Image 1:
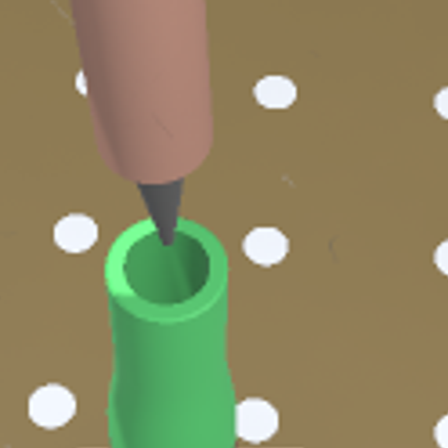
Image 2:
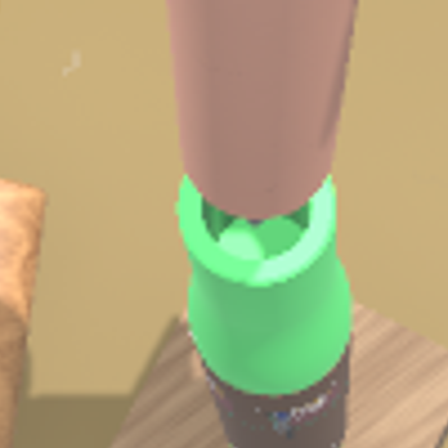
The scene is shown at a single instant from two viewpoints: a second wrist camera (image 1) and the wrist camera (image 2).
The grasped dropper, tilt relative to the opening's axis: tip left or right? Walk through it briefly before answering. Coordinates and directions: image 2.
Tip at (255, 218)
50 mm back along its center line: (261, 23)
If it were straight, that would be at (229, 28)
The difference has a component of 32.6 px right
At about 14.38 px/mm, that's 32.6 / 14.38 = 2.3 mm
Its rear end leans asin(2.3 / 50) = 3° that way, so its tip points left
So: Left
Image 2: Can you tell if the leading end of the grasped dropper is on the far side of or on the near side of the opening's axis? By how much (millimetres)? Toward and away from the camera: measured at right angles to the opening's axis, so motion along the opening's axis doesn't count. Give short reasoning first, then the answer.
Image 2: tip at (255, 218), opening at (256, 206)
Image 1: tip at (167, 241), opening at (166, 266)
Let g be the gap along the axis, d the offset away from image 2's camera, and s the offset to the right in image 2
s ≈ -0.3 mm
In image 2 it looks -1.2 mm out along the axis: 0.27 g + 0.96 d = -1.2
In image 1 it looks 3.2 mm out along the axis: 0.5 g - 0.86 d - 0.02 s = 3.2
Solving: g = 2.9 mm, d = -2.1 mm
So: Near side, 2.1 mm
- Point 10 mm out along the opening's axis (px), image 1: (165, 224)
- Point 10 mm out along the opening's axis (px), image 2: (252, 176)
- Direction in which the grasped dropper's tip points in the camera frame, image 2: [-0.09, 0.16, 0.98]
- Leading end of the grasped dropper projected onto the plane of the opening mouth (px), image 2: (256, 226)
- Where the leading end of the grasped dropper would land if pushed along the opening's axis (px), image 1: (168, 252)
